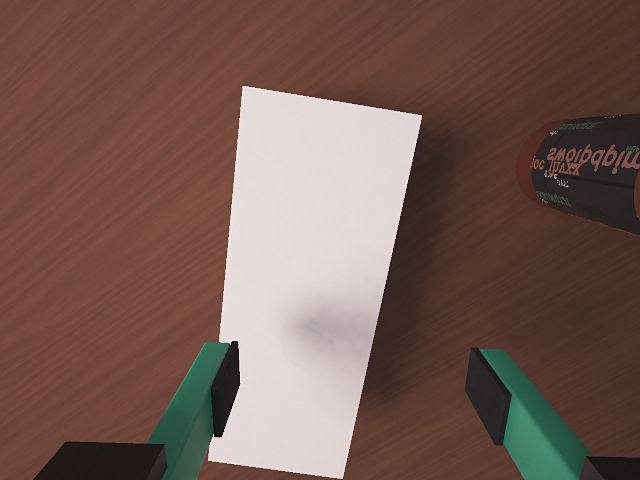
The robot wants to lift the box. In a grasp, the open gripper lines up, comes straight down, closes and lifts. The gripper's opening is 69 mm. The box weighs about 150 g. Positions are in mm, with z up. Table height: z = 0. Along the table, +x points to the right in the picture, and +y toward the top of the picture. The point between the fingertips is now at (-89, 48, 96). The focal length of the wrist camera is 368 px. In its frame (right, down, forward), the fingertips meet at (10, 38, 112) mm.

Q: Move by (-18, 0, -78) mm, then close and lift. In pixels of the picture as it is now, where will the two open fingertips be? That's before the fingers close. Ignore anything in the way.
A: (239, 271) and (374, 275)

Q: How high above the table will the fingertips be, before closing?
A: 18 mm

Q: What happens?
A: It's held firmly, and lifts cleanly.
